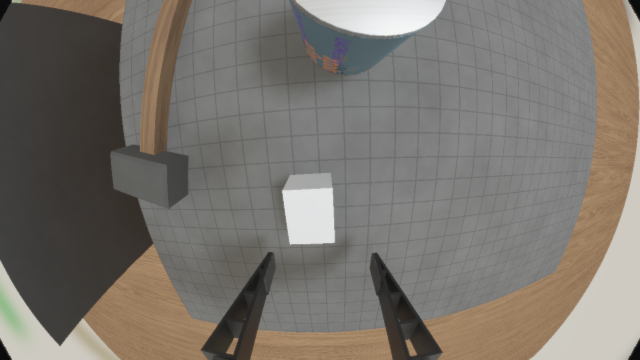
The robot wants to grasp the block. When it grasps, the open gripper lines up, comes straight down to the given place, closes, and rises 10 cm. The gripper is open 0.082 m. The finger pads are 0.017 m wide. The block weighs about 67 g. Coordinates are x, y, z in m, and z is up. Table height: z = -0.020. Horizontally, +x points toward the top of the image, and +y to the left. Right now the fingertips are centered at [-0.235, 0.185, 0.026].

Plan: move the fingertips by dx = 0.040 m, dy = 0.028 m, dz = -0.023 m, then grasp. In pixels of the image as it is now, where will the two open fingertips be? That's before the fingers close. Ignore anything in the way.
[245, 206] and [338, 207]

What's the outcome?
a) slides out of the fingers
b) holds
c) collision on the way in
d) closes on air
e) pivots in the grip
b
